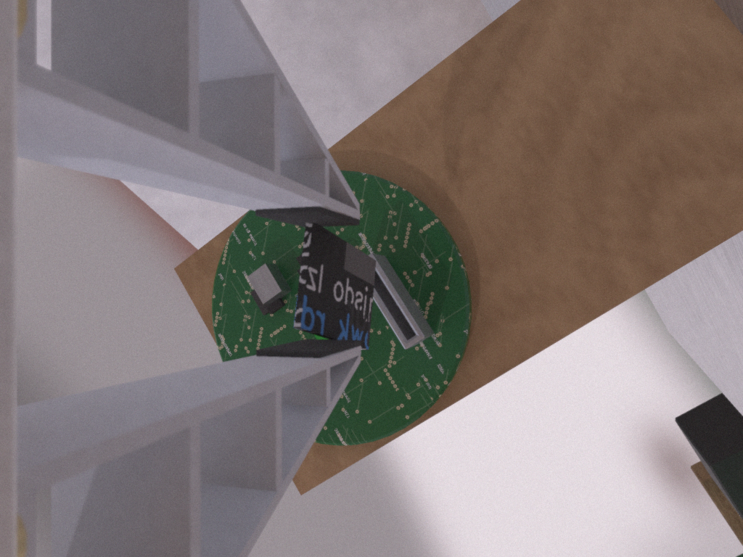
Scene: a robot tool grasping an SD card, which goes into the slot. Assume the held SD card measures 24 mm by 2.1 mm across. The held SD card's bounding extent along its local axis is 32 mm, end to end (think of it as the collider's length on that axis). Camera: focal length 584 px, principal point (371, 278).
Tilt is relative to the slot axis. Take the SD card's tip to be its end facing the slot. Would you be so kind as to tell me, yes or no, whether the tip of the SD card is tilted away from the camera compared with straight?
No
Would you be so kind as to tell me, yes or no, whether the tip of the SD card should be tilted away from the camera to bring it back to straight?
Yes
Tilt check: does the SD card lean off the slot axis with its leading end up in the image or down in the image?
down
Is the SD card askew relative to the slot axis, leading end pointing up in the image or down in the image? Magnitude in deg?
down, 15 degrees
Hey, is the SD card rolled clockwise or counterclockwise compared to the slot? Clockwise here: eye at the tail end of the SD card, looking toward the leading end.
clockwise
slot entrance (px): (387, 300)
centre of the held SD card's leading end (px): (369, 304)
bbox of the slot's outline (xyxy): [360, 261, 415, 340]
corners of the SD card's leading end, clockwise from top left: (369, 261), (376, 260), (368, 349), (361, 349)
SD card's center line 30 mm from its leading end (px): (308, 275)
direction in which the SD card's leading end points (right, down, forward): [0.44, 0.25, 0.86]
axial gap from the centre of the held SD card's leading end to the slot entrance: 1.46 cm
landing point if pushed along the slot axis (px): (384, 303)
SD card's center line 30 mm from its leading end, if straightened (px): (327, 308)
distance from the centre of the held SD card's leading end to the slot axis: 0.12 cm
